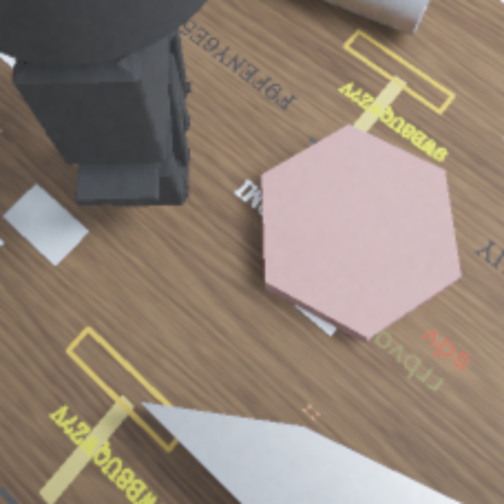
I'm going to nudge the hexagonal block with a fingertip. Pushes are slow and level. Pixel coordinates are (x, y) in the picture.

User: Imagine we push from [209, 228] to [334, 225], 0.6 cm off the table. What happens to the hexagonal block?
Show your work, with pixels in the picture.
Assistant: In the picture, it goes mostly right.
The center of mass is at [356, 228].
The push's line passes through the center of mass.
Pushing right, through the center of mass, slides it with almost no turn.
Answer: It slides along with almost no turn.
